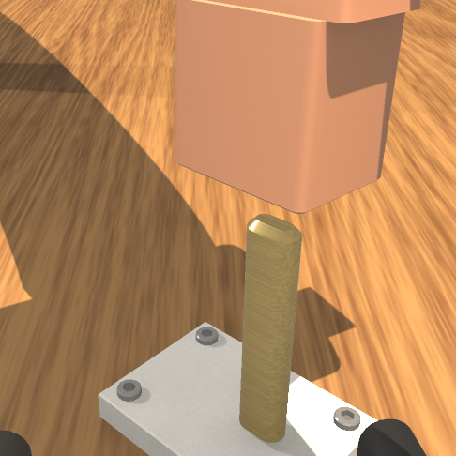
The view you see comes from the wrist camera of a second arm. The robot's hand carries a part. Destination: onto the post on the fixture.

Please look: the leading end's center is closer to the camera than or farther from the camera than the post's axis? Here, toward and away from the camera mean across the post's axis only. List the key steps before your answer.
Leading end at [275, 170], post at [274, 222]
Gap along the axis ≈ 28.6 mm
Pushed straight on, it lands at [264, 355]
Its miss has a component of 131.1 px closer to the camera
Scale that way ≈ 3.42 px/mm
Offset = 131.1 / 3.42 = 38.3 mm
Answer: closer
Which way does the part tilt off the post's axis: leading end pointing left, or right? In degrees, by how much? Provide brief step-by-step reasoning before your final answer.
Leading end at [275, 170]
10 mm back along its center line: [281, 88]
If it were straight, that would be at [280, 89]
The difference has a component of 1.1 px right
At about 8.97 px/mm, that's 1.1 / 8.97 = 0.1 mm
Its back end leans asin(0.1 / 10) = 1° that way, so its leading end points left
Answer: 1 deg left
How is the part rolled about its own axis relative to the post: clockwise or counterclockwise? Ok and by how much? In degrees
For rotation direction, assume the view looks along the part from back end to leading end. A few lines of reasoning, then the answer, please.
Across its leading end, its midline runs from [216, 148] to [344, 196]
Matched to the post, that would run from [212, 149] to [348, 195]
So it's rolled about 4° clockwise
Answer: 4 deg clockwise
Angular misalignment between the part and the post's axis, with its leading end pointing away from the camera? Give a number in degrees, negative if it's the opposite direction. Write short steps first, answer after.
Leading end at [275, 170]
10 mm back along its center line: [281, 88]
If it were straight, that would be at [280, 89]
The difference has a component of 1.5 px farther from the camera
At about 2.85 px/mm, that's 1.5 / 2.85 = 0.5 mm
Its back end leans asin(0.5 / 10) = 3° that way, so its leading end points closer to the camera
Answer: -3
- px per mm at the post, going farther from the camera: 2.6
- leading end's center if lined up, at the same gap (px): [284, 74]
